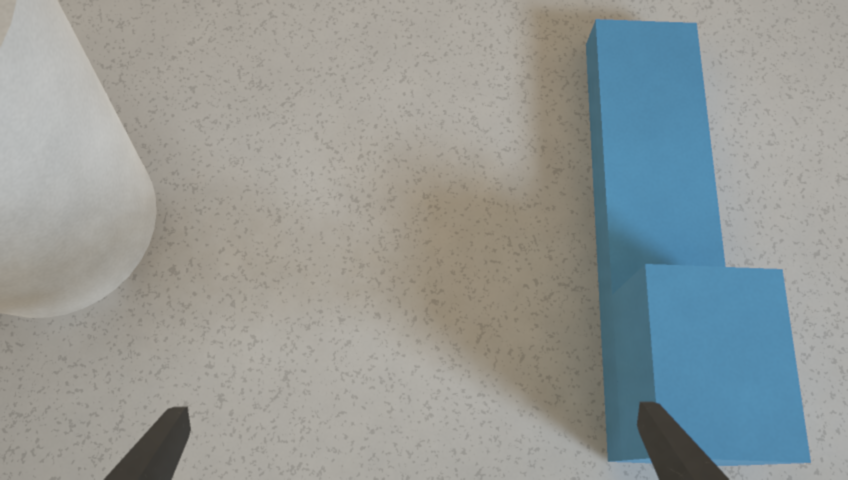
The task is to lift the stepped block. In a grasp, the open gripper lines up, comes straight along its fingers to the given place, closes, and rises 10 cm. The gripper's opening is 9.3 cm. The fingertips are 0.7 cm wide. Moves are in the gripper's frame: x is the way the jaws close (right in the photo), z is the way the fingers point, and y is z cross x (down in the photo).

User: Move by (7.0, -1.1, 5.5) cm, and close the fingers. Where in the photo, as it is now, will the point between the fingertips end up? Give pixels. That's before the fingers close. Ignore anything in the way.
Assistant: (666, 260)

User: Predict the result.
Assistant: It's held firmly, and lifts cleanly.

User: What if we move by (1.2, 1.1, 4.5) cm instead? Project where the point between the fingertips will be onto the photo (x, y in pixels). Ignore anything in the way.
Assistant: (457, 351)

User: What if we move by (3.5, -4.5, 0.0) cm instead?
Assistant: (605, 209)

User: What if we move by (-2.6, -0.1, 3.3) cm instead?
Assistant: (312, 335)
